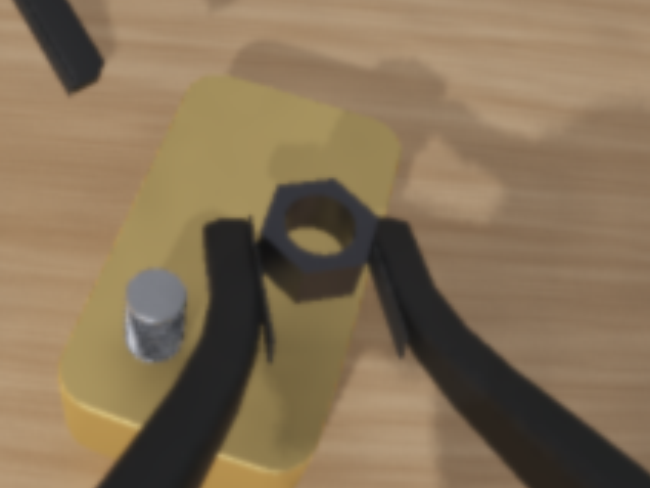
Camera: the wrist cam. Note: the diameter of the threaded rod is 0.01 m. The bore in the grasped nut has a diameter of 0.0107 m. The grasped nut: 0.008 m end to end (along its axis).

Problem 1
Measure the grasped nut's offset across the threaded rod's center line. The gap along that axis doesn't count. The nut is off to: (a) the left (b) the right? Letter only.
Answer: b
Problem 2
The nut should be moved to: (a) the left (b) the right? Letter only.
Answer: a
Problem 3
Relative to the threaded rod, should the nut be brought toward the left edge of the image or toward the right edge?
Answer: It should be brought toward the left edge.
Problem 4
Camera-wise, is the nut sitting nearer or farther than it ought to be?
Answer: farther
